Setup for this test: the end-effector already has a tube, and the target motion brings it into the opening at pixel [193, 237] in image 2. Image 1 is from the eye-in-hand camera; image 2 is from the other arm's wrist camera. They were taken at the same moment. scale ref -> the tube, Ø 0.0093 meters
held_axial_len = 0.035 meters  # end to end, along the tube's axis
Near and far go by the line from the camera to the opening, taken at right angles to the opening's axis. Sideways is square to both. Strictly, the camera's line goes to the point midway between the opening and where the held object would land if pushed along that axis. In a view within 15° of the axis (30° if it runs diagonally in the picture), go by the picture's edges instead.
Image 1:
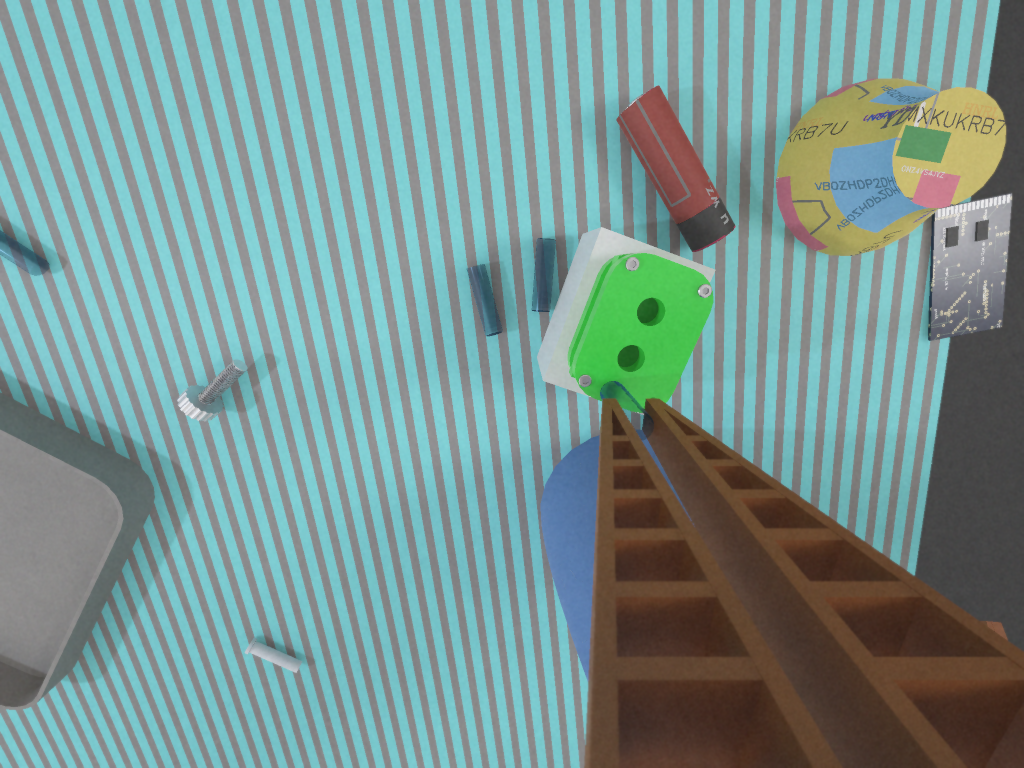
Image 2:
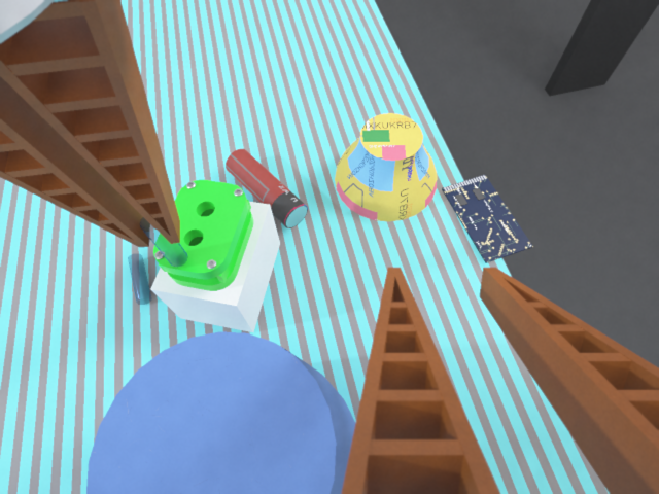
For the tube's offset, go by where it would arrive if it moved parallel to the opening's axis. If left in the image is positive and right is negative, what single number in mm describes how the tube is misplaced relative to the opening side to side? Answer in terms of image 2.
+12 mm
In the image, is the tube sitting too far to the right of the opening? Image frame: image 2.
No
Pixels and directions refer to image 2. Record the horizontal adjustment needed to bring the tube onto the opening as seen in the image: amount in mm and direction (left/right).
12 mm right
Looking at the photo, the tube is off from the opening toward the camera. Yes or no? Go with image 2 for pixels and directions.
Yes
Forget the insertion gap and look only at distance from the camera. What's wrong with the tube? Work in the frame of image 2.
Too close to the camera.
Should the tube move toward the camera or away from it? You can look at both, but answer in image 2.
away
